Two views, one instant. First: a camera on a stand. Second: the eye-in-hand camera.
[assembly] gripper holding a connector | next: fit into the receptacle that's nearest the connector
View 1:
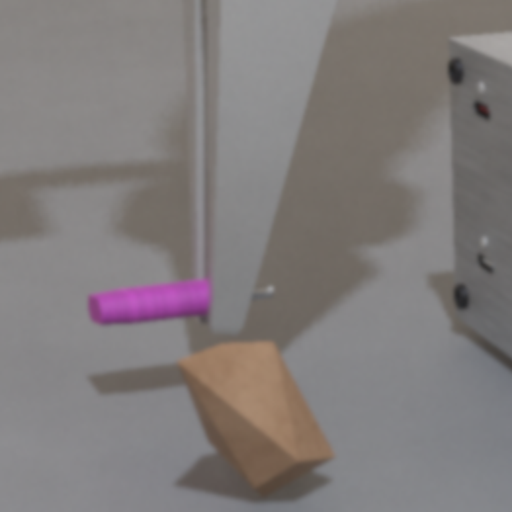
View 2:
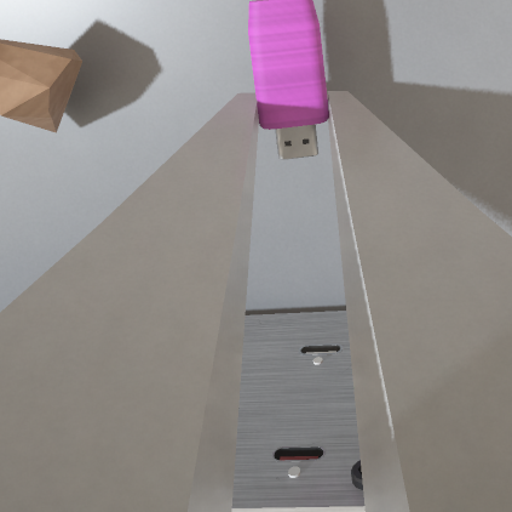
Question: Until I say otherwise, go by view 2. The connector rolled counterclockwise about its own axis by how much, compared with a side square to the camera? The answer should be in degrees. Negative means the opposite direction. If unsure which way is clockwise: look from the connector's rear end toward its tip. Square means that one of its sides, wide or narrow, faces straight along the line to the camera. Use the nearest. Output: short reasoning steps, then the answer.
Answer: Across its tip, its midline runs from (278,158) to (318,154)
Square to the camera, that would run from (278,159) to (318,153)
So it's rolled about 2° clockwise
So: -2

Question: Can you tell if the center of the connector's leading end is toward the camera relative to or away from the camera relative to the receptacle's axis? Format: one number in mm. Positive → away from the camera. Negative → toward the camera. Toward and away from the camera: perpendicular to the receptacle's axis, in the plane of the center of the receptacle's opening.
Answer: 0.0

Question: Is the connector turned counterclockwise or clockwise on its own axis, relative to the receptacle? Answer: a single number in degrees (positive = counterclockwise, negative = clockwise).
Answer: +9
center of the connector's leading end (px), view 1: (267,289)
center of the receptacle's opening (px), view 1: (485,263)
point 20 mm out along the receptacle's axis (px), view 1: (385,275)
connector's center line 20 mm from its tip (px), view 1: (162,301)
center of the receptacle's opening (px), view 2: (320,349)
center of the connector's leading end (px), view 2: (298,156)
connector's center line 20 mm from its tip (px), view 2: (287,60)
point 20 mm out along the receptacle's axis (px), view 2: (310,261)
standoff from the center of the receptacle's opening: 43.0 mm
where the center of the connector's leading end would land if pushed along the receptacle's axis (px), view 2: (321,349)
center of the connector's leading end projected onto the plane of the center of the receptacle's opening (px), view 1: (485,263)

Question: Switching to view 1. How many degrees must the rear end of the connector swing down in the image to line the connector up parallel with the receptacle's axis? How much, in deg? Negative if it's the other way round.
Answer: 0
